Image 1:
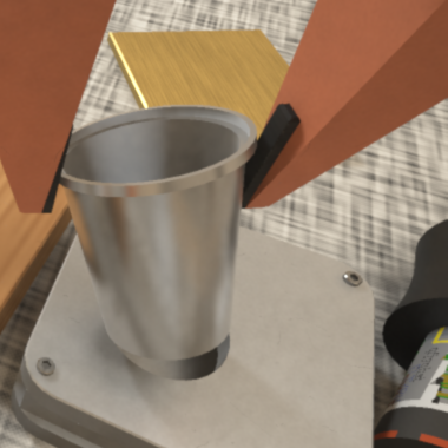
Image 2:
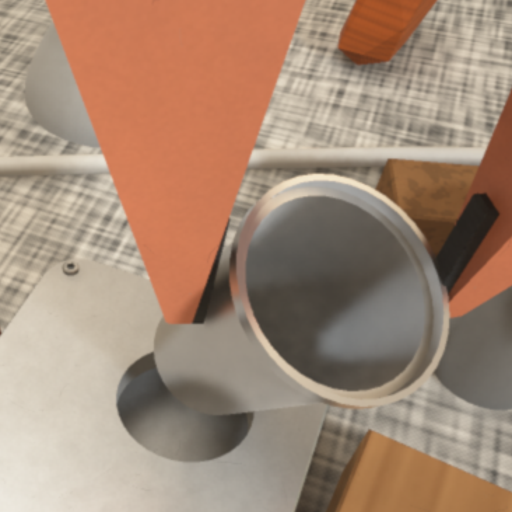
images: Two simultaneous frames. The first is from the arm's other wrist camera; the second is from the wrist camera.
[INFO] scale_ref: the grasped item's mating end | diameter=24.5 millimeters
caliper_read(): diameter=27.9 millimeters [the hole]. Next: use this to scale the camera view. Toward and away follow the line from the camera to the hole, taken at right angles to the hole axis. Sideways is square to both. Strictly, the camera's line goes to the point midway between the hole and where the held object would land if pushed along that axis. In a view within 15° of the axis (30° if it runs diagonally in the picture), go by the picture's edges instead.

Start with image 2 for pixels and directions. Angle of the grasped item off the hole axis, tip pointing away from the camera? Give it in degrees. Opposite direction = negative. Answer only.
17
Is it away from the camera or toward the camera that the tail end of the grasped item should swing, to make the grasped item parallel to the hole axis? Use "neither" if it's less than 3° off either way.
Away
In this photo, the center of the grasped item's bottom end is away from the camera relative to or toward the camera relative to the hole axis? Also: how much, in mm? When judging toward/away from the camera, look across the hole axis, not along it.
Away, 6 mm
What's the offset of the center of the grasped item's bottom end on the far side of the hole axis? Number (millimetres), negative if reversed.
6
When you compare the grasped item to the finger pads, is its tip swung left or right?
Left
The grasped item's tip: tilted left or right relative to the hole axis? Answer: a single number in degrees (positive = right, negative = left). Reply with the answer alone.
-23
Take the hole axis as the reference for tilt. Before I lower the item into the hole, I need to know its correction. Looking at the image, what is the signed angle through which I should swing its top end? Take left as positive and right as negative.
23°
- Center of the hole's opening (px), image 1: (166,323)
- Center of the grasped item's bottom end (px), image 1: (165,320)
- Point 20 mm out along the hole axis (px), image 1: (199,272)
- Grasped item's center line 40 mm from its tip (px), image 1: (145,145)
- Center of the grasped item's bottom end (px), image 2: (211,353)
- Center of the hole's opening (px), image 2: (184,401)
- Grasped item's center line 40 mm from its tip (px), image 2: (342,287)
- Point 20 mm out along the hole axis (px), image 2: (197,340)
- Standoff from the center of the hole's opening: 10 mm
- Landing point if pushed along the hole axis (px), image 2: (204,381)
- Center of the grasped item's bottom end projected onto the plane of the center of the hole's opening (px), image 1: (150,342)
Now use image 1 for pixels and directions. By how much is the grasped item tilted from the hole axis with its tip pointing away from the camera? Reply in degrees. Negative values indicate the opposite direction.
-7
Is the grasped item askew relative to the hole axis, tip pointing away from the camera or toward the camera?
Toward
